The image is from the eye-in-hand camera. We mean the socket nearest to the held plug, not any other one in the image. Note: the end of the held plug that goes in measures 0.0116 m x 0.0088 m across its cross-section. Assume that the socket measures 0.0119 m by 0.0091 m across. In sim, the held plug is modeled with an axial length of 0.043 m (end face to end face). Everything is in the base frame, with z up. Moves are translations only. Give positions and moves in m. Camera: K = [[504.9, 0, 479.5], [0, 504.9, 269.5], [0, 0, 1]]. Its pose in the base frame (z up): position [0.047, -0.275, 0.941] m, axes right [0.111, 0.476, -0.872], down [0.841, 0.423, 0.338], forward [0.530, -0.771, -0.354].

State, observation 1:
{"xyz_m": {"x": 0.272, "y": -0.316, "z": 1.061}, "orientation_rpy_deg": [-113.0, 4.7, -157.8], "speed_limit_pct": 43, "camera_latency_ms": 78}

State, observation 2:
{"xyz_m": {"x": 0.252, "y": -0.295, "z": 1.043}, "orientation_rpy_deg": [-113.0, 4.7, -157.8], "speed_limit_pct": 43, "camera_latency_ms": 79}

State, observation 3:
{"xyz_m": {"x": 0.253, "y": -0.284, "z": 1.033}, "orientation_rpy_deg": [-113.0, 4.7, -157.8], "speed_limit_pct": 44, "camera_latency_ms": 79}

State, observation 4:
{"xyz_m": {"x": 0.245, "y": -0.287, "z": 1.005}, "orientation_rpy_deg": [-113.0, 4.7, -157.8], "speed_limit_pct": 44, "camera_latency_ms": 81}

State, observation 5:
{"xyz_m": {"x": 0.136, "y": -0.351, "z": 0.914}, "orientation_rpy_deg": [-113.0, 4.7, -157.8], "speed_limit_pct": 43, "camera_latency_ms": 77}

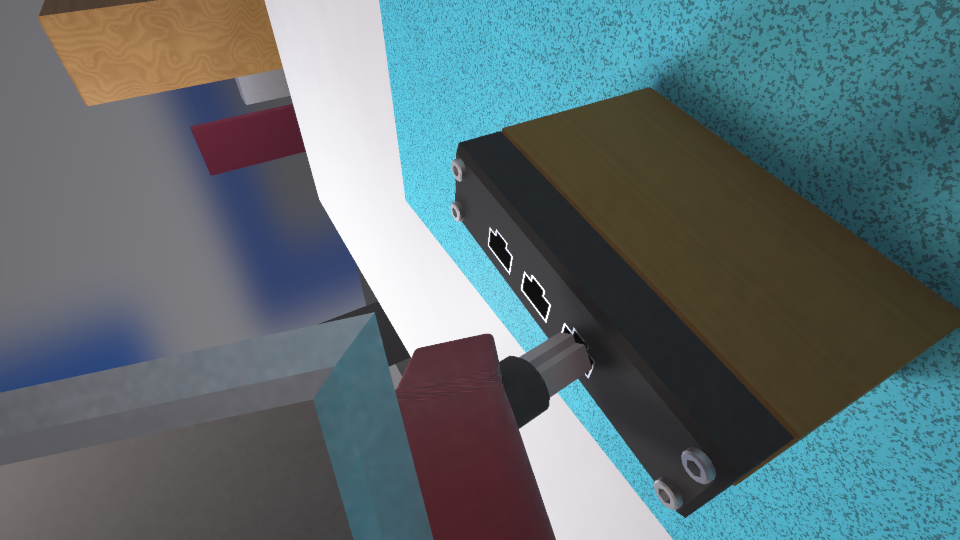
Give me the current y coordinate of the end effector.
-0.351 m

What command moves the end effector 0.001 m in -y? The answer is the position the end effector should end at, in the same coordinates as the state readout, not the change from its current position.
{"x": 0.136, "y": -0.352, "z": 0.914}
